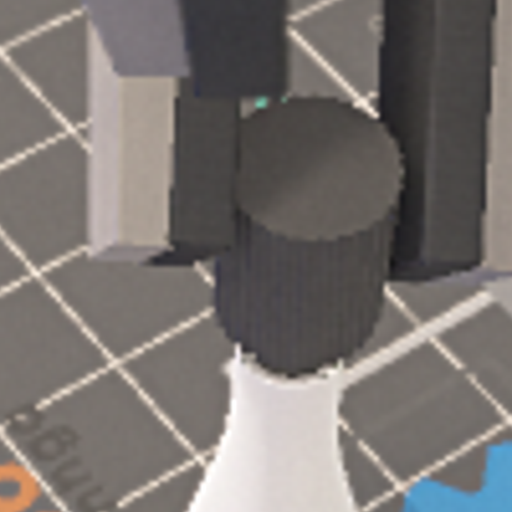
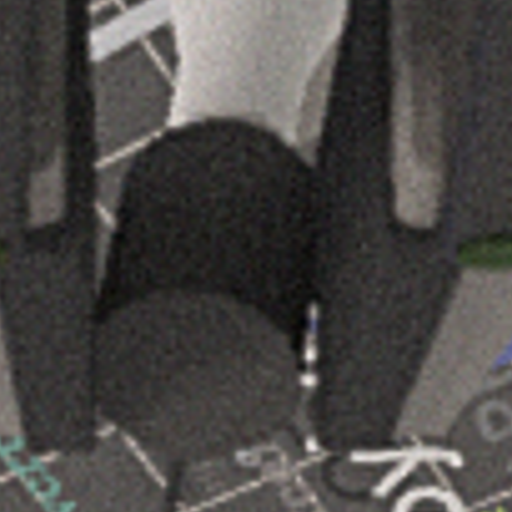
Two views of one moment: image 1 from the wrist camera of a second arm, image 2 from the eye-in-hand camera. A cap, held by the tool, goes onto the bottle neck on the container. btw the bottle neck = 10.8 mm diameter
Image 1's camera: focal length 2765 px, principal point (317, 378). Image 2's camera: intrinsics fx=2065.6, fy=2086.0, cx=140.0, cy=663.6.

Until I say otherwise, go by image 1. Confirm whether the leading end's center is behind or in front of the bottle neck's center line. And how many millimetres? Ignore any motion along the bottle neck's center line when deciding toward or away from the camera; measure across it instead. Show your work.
Image 1: leading end at (297, 299), bottle neck at (290, 341)
Image 2: leading end at (221, 204), bottle neck at (225, 163)
Let g be the gap along the axis, d the offset away from image 1's camera, and s the offset to the right in image 1
s ≈ 0.2 mm
In image 1 it looks 4.1 mm out along the axis: 0.61 g + 0.79 d = 4.1
In image 2 it looks 3.2 mm out along the axis: 0.53 g - 0.85 d = 3.2
Solving: g = 6.4 mm, d = 0.2 mm
Answer: behind, 0.2 mm
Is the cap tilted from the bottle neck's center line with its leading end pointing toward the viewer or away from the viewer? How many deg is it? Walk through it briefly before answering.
Leading end at (297, 299)
20 mm back along its center line: (311, 173)
If it were straight, that would be at (309, 160)
The difference has a component of 11.7 px toward the viewer
At about 8.37 px/mm, that's 11.7 / 8.37 = 1.4 mm
Its tail end leans asin(1.4 / 20) = 4° that way, so its leading end points away from the viewer
Answer: away, 4°
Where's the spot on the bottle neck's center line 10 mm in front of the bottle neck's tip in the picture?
(296, 277)
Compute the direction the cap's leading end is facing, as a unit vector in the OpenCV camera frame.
[-0.07, 0.54, 0.84]
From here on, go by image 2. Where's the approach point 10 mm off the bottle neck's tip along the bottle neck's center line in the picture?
(213, 231)
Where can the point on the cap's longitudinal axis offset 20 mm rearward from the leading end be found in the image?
(194, 369)
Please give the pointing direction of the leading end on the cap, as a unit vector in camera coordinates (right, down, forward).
[0.13, -0.75, 0.65]
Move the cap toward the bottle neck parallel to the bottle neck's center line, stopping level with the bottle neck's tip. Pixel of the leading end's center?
(229, 161)
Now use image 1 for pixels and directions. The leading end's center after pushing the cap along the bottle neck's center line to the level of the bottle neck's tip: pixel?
(293, 340)
